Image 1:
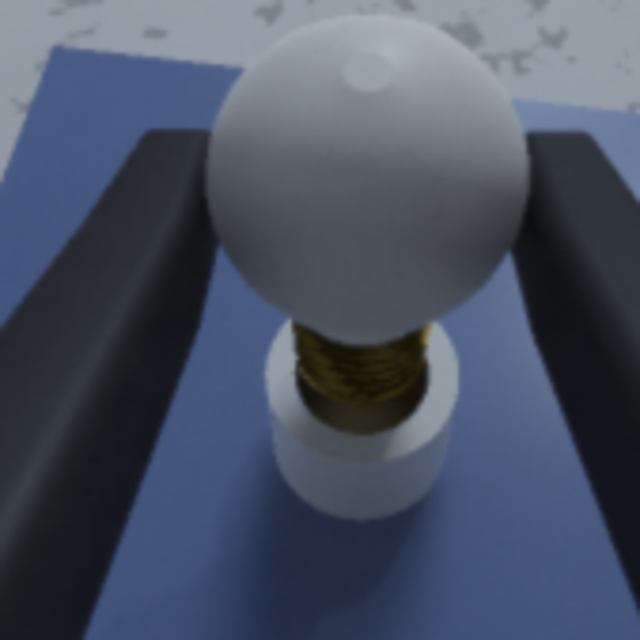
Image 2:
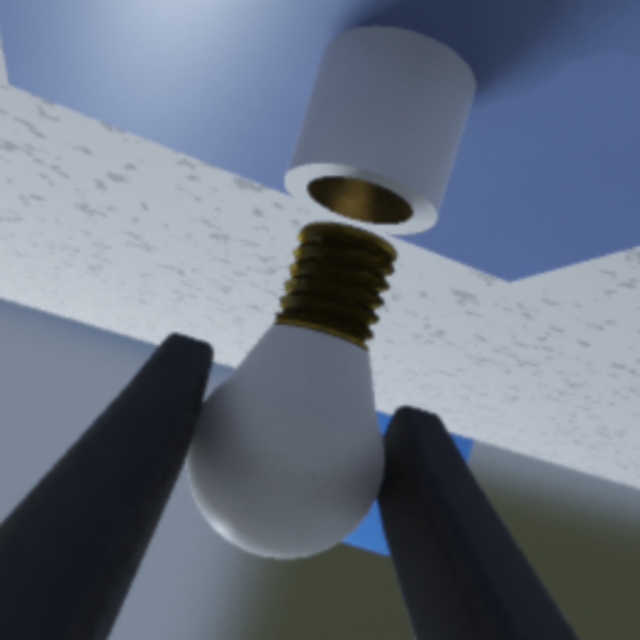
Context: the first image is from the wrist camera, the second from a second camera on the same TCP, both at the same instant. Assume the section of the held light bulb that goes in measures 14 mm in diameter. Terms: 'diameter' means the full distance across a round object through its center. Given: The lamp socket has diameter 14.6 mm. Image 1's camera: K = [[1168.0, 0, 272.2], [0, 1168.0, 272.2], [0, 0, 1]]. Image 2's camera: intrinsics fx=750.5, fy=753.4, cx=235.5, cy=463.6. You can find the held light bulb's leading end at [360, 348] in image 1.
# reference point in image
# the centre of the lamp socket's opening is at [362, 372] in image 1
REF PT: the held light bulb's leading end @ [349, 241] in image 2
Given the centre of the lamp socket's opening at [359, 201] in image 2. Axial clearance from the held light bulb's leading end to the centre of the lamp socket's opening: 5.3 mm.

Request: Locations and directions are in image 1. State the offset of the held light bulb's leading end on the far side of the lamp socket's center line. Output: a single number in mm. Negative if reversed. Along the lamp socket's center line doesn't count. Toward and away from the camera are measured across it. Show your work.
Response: Image 1: leading end at [360, 348], lamp socket at [362, 372]
Image 2: leading end at [349, 241], lamp socket at [359, 201]
Let g be the gap along the axis, d the offset away from image 1's camera, and s the offset to the right in image 1
s ≈ -0.3 mm
In image 1 it looks 2.5 mm out along the axis: 0.45 g + 0.89 d = 2.5
In image 2 it looks 5.0 mm out along the axis: 0.94 g + 0.34 d - 0.06 s = 5.0
Solving: g = 5.2 mm, d = 0.2 mm
Answer: 0.2
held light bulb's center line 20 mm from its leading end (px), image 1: [363, 244]
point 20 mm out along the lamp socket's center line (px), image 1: [365, 276]
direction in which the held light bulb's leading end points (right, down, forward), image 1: [0.05, 0.52, 0.85]
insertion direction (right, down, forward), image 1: [0.05, 0.52, 0.85]
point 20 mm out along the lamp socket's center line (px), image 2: [316, 346]
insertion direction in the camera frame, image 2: [0.29, -0.96, -0.01]
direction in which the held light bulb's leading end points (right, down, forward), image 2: [0.29, -0.96, -0.01]
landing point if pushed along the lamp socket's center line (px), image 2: [360, 202]
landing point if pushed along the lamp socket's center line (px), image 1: [359, 371]
